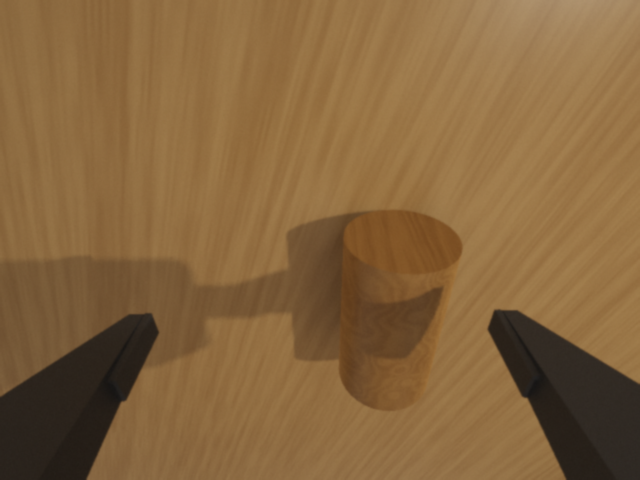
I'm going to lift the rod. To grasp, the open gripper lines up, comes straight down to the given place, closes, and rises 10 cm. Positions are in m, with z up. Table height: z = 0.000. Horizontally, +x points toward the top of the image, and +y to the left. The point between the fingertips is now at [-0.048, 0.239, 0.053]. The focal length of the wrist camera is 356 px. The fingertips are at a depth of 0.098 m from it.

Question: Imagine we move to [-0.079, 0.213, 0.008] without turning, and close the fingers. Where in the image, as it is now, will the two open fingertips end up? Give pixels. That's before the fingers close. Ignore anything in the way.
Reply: [276, 294] and [491, 292]

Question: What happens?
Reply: It's held firmly, and lifts cleanly.
